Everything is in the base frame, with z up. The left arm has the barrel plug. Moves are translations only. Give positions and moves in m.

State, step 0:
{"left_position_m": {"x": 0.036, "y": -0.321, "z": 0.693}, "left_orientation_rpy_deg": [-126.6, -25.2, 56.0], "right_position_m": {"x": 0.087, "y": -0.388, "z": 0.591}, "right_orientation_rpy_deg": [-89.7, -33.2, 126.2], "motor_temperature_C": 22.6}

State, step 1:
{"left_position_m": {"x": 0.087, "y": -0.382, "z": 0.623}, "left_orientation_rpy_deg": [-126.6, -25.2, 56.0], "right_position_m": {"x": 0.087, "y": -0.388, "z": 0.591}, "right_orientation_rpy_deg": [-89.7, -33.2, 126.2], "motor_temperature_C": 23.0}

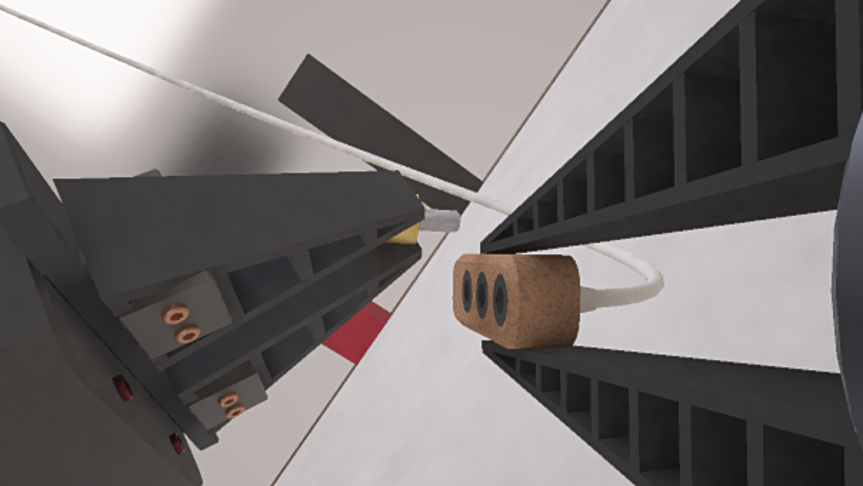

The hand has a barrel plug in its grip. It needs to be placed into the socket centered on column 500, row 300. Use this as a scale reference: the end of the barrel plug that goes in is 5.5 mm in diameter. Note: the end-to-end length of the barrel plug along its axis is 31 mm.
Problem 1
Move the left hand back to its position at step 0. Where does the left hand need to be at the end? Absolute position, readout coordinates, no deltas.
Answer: {"x": 0.036, "y": -0.321, "z": 0.693}
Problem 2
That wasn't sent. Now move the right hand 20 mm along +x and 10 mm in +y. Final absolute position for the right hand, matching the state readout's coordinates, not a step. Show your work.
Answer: Now at {"x": 0.087, "y": -0.388, "z": 0.591}
Move by {"x": 0.020, "y": 0.010, "z": 0.000}
x: 0.087 + 0.020 = 0.107
y: -0.388 + 0.010 = -0.378
z: 0.591 + 0.000 = 0.591
Final answer: {"x": 0.107, "y": -0.378, "z": 0.591}
